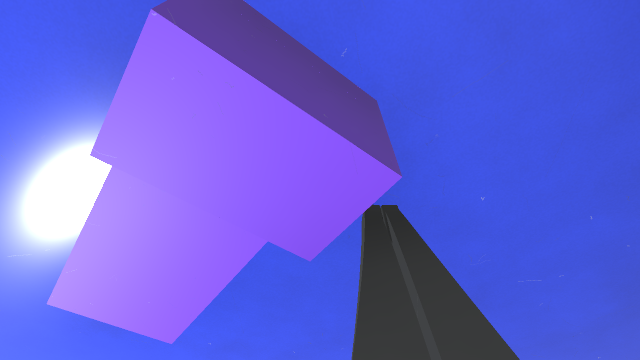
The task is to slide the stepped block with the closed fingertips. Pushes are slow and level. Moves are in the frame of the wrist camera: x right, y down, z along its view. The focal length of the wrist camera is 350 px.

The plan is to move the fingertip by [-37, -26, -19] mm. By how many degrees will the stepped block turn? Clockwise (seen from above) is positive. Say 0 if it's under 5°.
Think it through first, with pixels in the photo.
The push goes from [378, 215] to [267, 135].
In the photo, it goes mostly left.
The center of mass is at [204, 196]. Projected to the push's height, it's at [209, 184].
The push's line passes above the center of mass.
Pushing left, above the center of mass, turns it counterclockwise.
Answer: -24

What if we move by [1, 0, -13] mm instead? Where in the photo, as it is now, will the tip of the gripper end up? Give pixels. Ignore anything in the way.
[390, 219]
